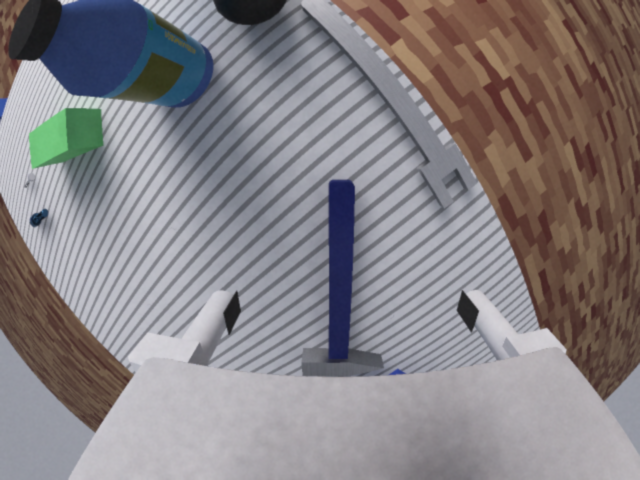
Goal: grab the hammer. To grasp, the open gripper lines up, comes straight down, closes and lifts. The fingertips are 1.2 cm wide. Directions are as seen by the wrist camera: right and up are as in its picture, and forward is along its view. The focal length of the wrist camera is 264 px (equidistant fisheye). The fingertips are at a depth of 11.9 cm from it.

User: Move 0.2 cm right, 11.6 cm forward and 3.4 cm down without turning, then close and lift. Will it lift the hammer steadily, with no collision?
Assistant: Yes

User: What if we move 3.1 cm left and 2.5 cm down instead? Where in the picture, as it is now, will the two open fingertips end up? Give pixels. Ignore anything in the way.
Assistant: (188, 342) and (399, 353)

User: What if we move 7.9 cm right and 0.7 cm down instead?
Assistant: (403, 315) and (555, 299)

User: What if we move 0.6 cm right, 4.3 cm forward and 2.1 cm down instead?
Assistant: (269, 318) and (433, 317)

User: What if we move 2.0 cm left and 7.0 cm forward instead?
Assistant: (241, 279) and (387, 281)
